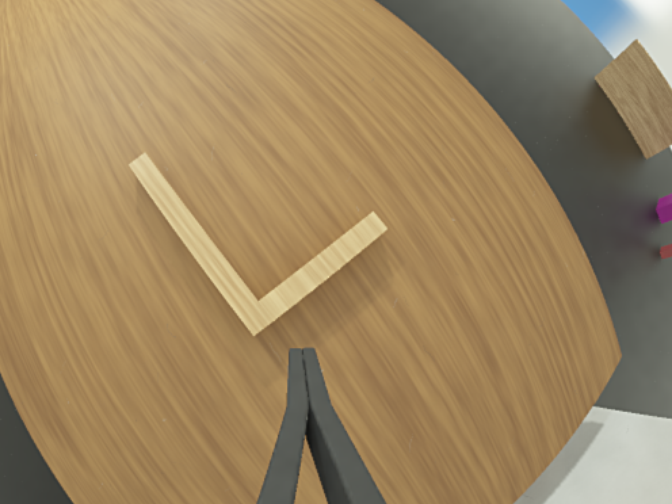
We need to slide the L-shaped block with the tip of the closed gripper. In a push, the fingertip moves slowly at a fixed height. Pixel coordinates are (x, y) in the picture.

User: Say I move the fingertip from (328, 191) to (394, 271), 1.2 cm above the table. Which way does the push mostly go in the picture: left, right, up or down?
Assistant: down

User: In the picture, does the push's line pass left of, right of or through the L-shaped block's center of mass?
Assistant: Right of it

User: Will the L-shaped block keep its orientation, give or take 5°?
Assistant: No
